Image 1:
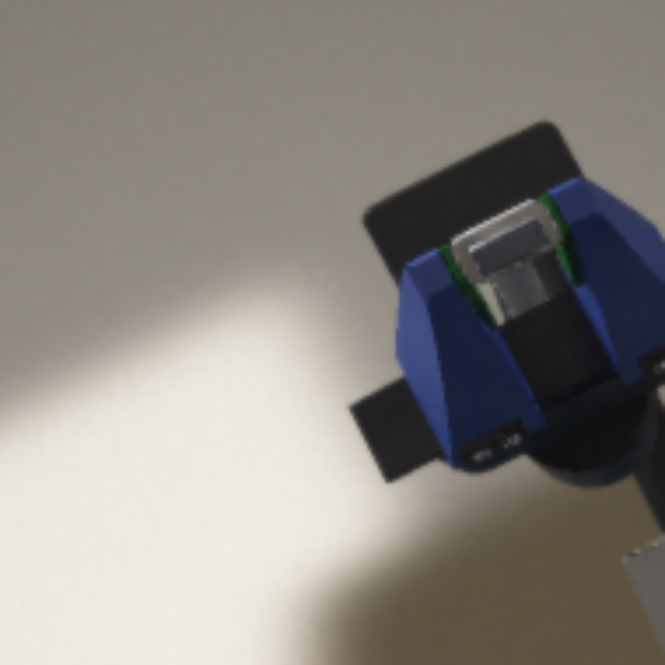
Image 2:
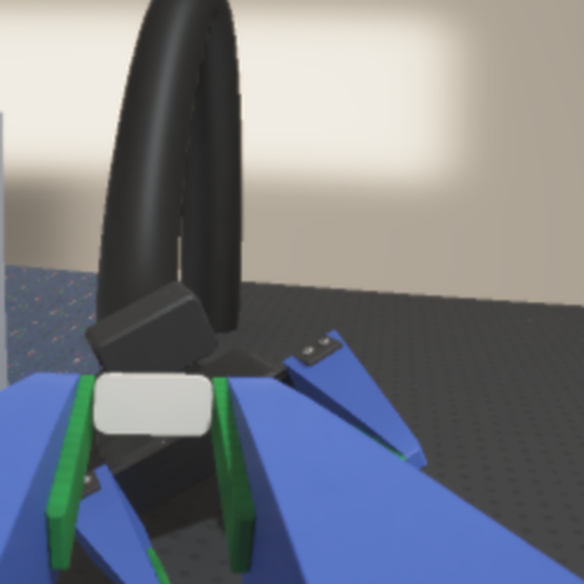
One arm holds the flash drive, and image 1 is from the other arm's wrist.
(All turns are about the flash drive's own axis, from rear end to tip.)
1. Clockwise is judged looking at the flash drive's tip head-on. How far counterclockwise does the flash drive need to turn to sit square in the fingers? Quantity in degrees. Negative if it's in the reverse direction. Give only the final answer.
0
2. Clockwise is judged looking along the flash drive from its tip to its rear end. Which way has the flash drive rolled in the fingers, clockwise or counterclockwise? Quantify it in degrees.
0°
